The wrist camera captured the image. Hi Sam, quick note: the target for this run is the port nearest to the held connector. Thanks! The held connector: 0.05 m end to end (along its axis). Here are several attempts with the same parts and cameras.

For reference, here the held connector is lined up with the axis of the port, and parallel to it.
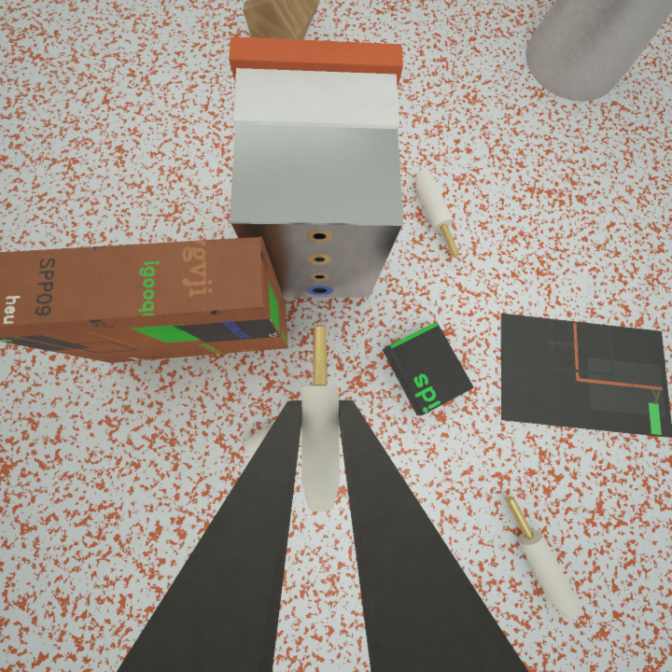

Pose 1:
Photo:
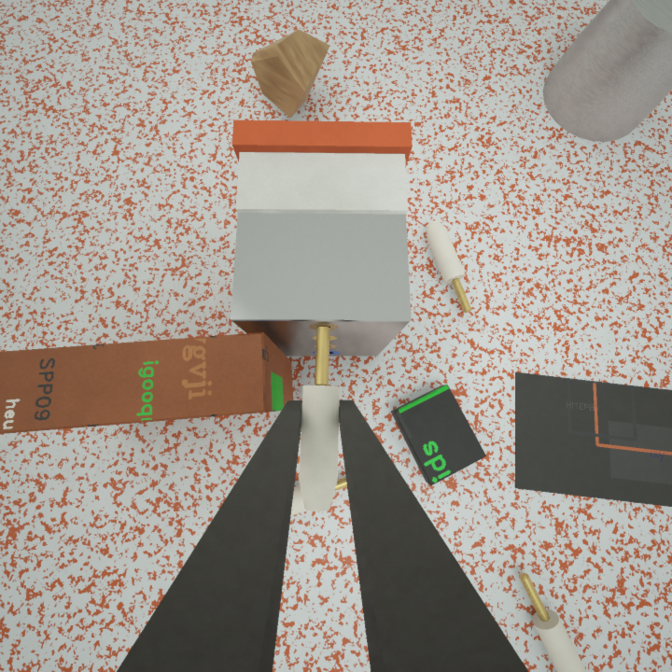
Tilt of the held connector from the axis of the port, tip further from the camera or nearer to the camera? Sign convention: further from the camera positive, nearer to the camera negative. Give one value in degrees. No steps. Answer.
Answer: 0
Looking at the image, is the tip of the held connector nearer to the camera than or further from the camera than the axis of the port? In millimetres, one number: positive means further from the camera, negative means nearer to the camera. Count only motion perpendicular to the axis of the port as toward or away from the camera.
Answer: -2
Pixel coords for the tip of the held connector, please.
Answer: (323, 326)
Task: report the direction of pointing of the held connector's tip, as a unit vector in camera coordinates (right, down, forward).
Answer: [0.02, -0.98, 0.21]
